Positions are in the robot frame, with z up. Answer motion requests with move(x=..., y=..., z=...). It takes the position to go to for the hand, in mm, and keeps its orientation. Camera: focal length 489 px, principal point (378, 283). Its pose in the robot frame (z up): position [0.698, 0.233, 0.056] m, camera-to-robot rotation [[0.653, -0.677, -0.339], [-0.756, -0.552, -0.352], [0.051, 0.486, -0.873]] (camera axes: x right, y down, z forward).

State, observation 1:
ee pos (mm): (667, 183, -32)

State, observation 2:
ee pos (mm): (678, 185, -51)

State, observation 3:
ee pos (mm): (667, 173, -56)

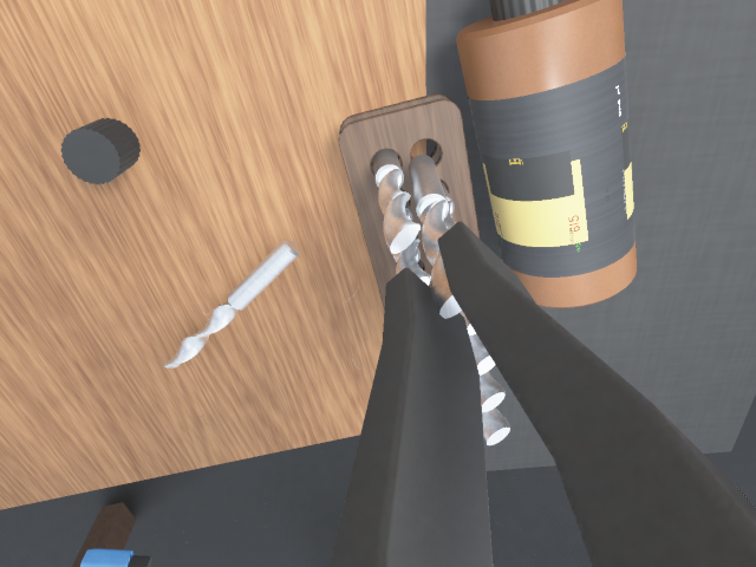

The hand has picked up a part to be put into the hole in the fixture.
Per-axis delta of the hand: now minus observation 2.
(-11, -12, -5)

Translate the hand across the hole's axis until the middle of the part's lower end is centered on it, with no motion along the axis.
move(x=672, y=174, z=-56)
